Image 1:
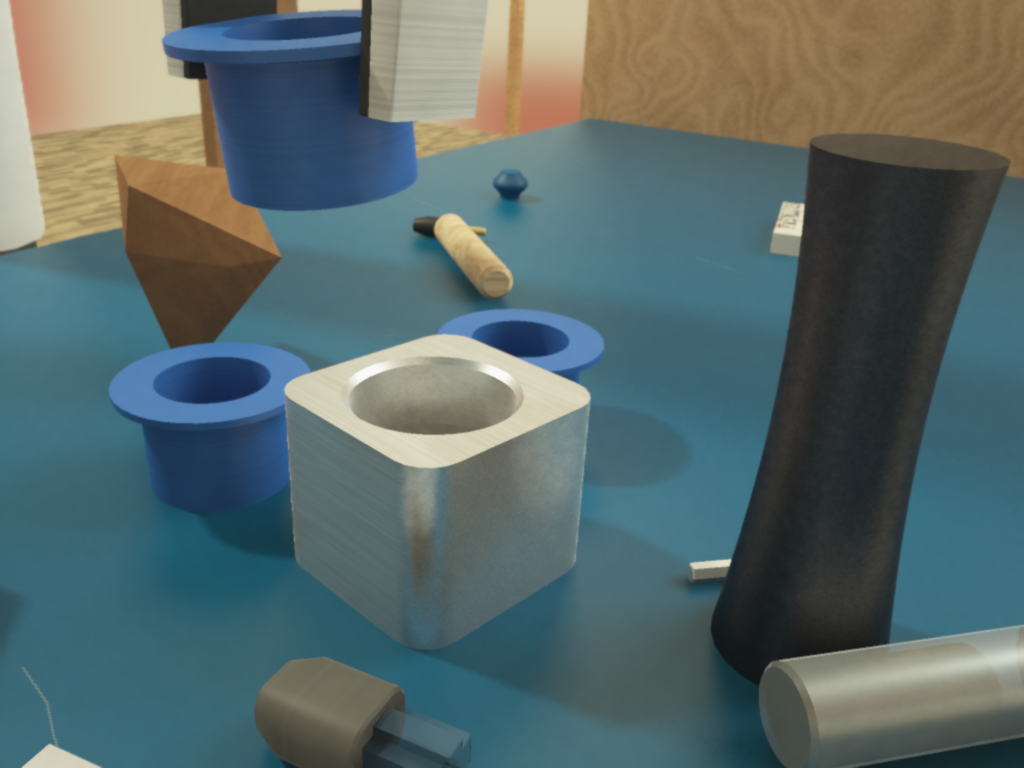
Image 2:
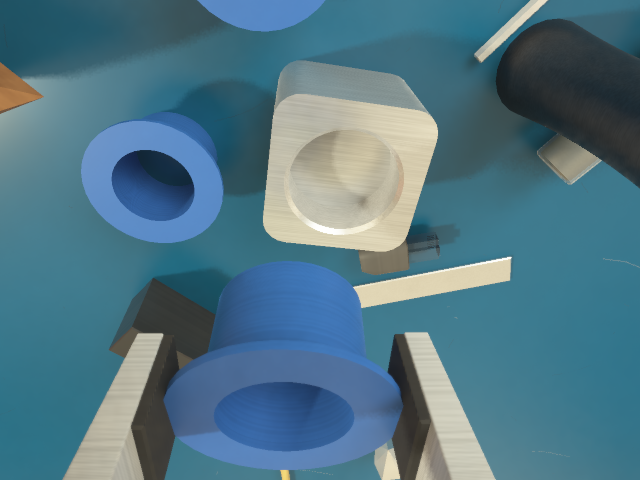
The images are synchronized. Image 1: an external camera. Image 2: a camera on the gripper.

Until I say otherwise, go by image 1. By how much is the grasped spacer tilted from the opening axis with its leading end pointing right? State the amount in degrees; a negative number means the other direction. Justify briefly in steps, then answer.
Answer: Leading end at [325, 181]
20 mm back along its center line: [310, 78]
If it were straight, that would be at [321, 77]
The difference has a component of 10.3 px left
At about 5.32 px/mm, that's 10.3 / 5.32 = 1.9 mm
Its back end leans asin(1.9 / 20) = 5° that way, so its leading end points right
Answer: +5

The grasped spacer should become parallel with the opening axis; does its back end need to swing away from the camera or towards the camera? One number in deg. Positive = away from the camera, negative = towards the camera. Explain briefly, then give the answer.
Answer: If it were straight, the grasped spacer would be seen about 77° from end-on
It's seen about 74° from end-on
Its back end leans 77 - 74 = 3° towards the camera, so its leading end points away from the camera
Answer: +3
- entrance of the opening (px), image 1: [433, 392]
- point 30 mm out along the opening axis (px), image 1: [434, 263]
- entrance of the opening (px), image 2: [344, 184]
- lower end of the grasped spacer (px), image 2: [290, 312]
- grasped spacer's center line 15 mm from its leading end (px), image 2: [287, 361]
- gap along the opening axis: 46.4 mm
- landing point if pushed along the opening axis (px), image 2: [292, 219]
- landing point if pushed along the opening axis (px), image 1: [333, 388]

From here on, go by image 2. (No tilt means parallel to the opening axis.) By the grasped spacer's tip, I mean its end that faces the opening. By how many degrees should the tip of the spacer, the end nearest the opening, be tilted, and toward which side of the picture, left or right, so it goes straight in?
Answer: 2° to the left

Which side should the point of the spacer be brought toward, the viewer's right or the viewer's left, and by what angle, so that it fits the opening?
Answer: The viewer's left, 2°

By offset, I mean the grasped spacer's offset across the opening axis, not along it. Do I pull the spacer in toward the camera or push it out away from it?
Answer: Pull it in toward the camera, 12.1 mm.
